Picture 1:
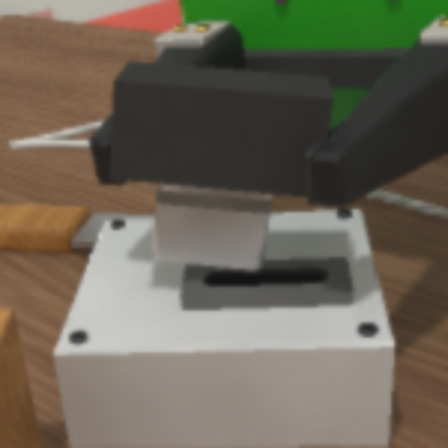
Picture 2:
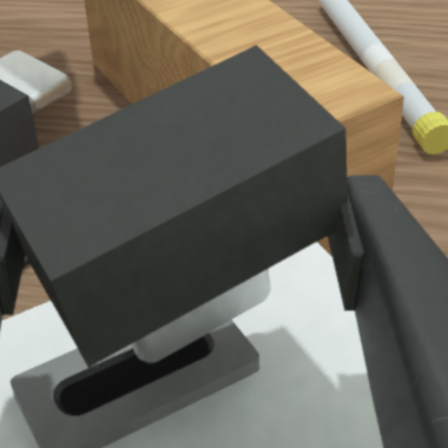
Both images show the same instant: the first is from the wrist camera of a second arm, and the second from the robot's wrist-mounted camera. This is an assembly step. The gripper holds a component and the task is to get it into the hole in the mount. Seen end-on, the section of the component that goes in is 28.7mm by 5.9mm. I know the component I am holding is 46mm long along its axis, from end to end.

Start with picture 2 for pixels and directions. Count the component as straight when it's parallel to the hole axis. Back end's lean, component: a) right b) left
b

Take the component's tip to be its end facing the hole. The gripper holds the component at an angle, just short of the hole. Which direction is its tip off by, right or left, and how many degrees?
Right, 6 degrees

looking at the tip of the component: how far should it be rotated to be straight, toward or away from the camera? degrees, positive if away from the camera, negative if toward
-7°

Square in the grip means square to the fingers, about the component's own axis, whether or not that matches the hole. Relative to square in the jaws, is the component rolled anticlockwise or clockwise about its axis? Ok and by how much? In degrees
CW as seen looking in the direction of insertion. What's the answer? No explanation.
28° anticlockwise

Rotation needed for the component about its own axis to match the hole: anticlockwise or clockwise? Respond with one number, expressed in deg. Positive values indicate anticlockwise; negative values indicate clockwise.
1

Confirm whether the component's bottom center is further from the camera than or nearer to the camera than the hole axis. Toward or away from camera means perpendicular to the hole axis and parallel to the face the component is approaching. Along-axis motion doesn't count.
further

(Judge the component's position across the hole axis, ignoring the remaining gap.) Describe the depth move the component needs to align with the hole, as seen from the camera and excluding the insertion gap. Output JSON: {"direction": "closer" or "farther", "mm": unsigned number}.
{"direction": "closer", "mm": 6}

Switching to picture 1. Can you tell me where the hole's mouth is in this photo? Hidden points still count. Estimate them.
(265, 277)

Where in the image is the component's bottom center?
(207, 261)

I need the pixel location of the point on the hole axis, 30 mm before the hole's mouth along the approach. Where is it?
(262, 166)

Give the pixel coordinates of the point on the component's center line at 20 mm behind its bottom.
(214, 186)

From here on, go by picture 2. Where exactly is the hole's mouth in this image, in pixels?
(135, 368)

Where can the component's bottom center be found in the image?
(203, 320)

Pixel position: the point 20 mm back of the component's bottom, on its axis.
(188, 255)

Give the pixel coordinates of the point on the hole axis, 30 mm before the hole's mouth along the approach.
(119, 252)

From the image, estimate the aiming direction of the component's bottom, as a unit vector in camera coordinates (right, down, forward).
[0.14, 0.67, 0.73]

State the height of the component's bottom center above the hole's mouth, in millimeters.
5

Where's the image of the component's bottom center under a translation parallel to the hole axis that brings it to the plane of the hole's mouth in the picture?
(205, 338)

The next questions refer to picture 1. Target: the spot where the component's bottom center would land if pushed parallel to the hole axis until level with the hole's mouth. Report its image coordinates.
(208, 278)

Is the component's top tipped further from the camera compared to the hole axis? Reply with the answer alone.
yes

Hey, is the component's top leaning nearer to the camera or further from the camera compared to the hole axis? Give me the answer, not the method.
further
